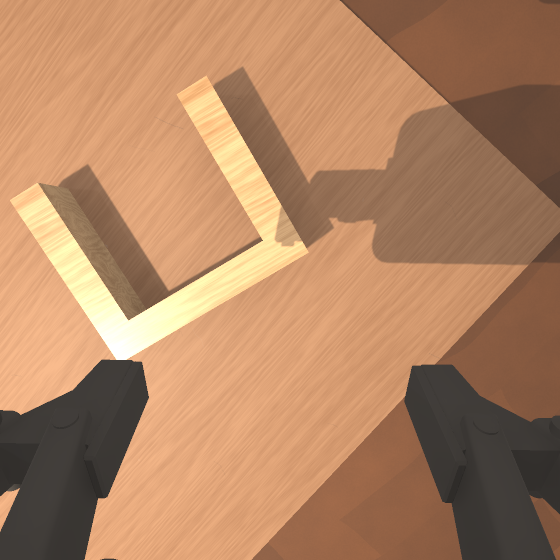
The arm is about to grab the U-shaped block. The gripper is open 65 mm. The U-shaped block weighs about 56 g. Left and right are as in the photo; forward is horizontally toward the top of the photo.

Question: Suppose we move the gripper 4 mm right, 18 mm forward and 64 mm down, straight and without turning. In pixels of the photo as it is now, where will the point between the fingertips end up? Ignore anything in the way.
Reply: (288, 278)

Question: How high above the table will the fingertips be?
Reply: 44 mm

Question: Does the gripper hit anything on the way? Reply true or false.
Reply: false
